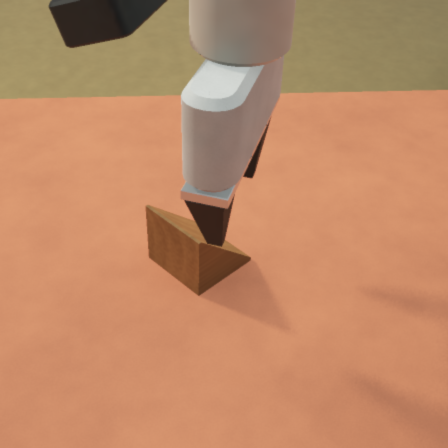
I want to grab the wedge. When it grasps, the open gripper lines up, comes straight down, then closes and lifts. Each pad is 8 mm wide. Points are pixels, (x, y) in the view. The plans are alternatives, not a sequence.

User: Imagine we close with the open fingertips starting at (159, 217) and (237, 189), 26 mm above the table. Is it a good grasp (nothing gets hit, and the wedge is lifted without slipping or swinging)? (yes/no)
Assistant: no

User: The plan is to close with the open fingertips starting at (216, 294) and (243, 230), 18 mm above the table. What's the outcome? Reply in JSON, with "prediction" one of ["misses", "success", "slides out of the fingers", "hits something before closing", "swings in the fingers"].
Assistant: {"prediction": "slides out of the fingers"}

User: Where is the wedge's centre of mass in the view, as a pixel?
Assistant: (192, 246)
